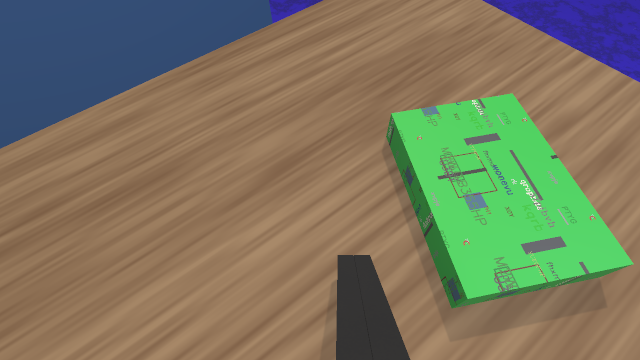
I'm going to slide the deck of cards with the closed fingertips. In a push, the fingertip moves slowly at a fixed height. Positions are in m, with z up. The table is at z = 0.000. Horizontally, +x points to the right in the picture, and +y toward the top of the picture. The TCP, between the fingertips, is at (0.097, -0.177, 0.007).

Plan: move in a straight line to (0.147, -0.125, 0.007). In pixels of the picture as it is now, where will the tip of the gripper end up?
(443, 168)

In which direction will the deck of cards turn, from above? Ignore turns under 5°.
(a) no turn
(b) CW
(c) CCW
b

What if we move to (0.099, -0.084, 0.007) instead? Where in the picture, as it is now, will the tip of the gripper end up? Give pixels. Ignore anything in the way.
(347, 112)

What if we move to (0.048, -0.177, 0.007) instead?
(245, 269)

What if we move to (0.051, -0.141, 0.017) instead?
(255, 188)

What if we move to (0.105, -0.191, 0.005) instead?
(372, 300)

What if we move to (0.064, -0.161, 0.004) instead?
(282, 237)
